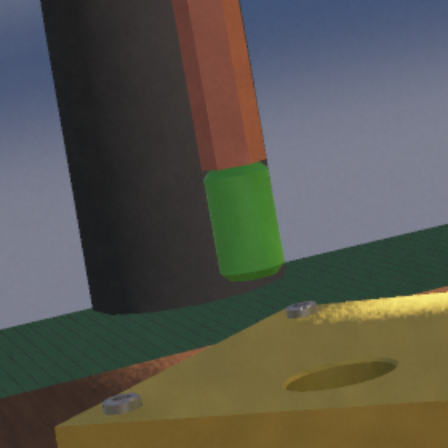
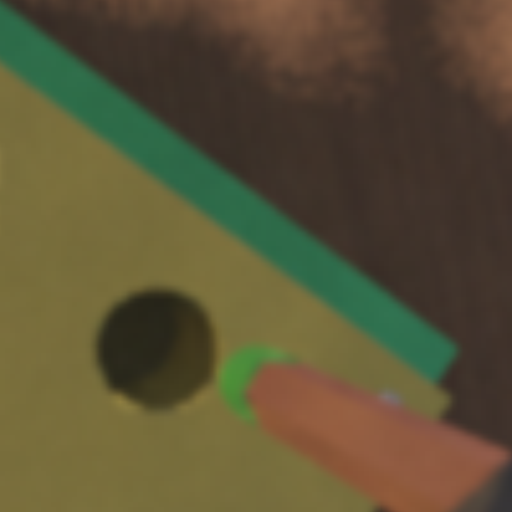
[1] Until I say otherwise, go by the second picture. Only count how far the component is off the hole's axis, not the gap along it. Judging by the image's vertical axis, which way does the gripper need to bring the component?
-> Up
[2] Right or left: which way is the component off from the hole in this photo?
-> It's off to the right.
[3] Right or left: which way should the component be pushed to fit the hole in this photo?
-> It should be pushed to the left.
